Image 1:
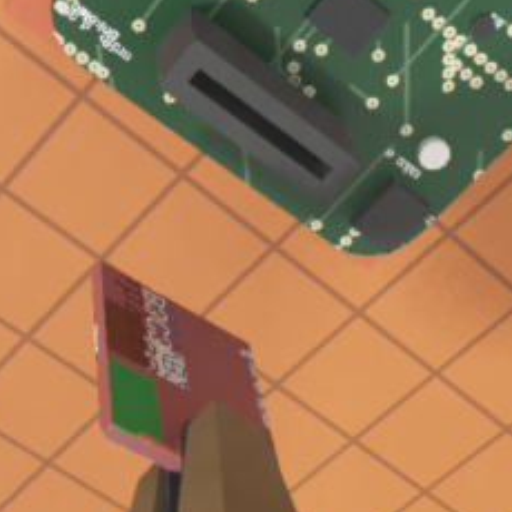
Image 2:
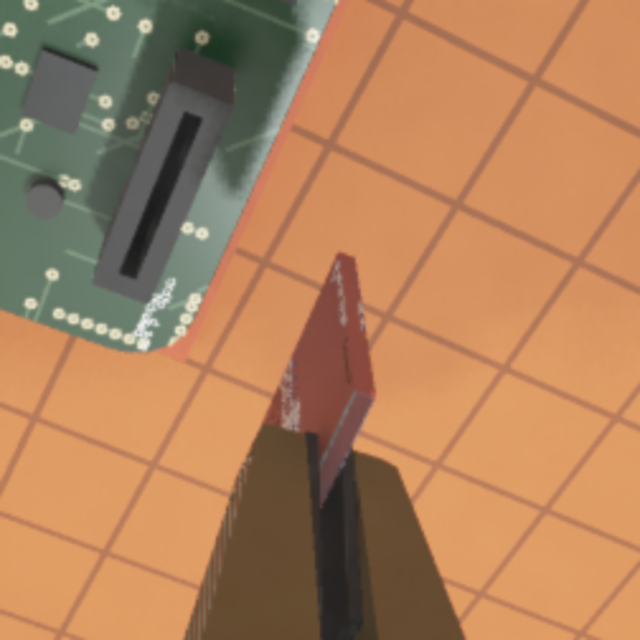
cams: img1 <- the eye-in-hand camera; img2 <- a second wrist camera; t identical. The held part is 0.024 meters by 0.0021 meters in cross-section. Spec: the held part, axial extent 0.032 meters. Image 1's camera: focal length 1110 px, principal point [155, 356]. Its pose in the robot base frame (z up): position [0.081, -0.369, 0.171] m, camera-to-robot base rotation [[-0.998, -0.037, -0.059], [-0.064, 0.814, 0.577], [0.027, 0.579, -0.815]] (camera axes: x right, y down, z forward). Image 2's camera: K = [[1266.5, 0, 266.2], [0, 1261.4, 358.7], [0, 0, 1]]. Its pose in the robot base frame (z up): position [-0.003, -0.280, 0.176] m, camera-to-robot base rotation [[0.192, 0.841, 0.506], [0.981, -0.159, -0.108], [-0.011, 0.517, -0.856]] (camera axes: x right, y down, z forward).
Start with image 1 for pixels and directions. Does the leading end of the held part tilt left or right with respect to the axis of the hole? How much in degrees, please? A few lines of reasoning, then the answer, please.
Leading end at [172, 308]
20 mm back along its center line: [187, 405]
If it were straight, that would be at [179, 402]
The difference has a component of 7.6 px right
At about 8.65 px/mm, that's 7.6 / 8.65 = 0.9 mm
Its back end leans asin(0.9 / 20) = 3° that way, so its leading end points left
So: Left, 3°

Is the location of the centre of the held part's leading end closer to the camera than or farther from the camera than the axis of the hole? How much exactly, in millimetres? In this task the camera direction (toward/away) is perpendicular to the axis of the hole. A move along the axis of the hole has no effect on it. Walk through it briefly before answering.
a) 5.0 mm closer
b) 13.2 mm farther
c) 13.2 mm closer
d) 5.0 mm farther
Image 1: leading end at [172, 308], hole at [262, 126]
Image 2: leading end at [306, 342], hole at [159, 198]
Let g be the gap along the axis, d the offset away from image 1's camera, and s the offset to the right in image 1
s ≈ -15.5 mm
In image 1 it looks 19.2 mm out along the axis: 0.42 g + 0.9 d + 0.11 s = 19.2
In image 2 it looks 12.7 mm out along the axis: 0.41 g - 0.55 d - 0.72 s = 12.7
Solving: g = 21.5 mm, d = 13.2 mm
So: b

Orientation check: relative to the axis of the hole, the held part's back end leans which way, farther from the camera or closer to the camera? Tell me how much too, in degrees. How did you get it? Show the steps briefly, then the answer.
If it were straight, the held part would be seen about 33° from end-on
It's seen about 35° from end-on
Its back end leans 35 - 33 = 2° farther from the camera, so its leading end points closer to the camera
So: Farther, 2°

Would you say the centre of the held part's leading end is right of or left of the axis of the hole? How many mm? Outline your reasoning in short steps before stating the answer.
Leading end at [172, 308], hole at [262, 126]
Gap along the axis ≈ 21.3 mm
Pushed straight in, it lands at [166, 228]
Its miss has a component of 109.9 px left
Scale that way ≈ 7.08 px/mm
Offset = 109.9 / 7.08 = 15.5 mm
So: Left, 15.5 mm

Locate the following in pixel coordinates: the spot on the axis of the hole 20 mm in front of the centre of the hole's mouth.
[279, 193]

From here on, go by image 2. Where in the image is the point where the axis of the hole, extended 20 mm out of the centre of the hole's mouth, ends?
[144, 270]

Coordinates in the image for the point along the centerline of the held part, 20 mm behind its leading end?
[312, 431]

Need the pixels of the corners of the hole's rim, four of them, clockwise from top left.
[184, 110], [203, 118], [136, 280], [118, 273]

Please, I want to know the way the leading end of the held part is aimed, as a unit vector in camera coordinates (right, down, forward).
[0.00, -0.47, 0.88]

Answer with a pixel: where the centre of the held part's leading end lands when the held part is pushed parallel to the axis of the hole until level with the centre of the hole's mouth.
[304, 259]

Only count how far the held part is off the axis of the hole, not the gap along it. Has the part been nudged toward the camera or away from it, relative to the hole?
Away from it
